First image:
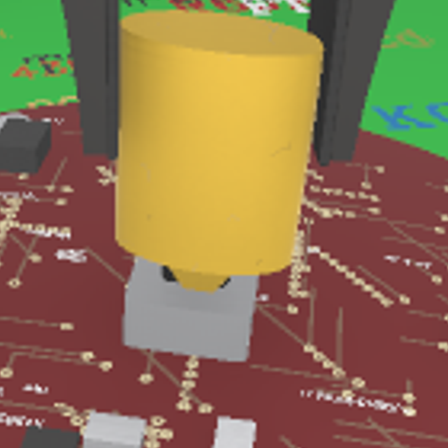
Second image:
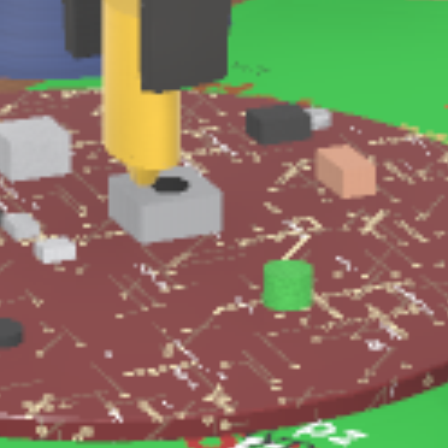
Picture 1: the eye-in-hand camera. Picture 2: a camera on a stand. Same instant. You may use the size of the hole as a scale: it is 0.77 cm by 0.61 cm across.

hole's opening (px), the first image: (195, 272)
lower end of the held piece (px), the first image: (199, 284)
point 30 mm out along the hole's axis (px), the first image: (217, 15)
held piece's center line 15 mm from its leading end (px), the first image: (211, 160)
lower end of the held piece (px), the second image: (141, 181)
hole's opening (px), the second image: (165, 185)
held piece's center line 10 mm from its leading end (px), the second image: (141, 119)
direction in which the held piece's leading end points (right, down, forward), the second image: [-0.02, 0.91, 0.41]
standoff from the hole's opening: 1.5 mm
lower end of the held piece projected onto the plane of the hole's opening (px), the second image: (141, 190)
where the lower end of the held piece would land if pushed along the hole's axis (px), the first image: (198, 295)
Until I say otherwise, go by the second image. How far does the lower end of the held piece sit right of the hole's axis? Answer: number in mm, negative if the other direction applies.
-3.6
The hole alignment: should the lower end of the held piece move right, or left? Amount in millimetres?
right, 3.6 mm
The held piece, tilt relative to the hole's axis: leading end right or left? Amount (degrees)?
0 degrees
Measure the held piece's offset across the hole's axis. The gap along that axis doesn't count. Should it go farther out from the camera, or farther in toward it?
Farther out from the camera, 2.4 mm.
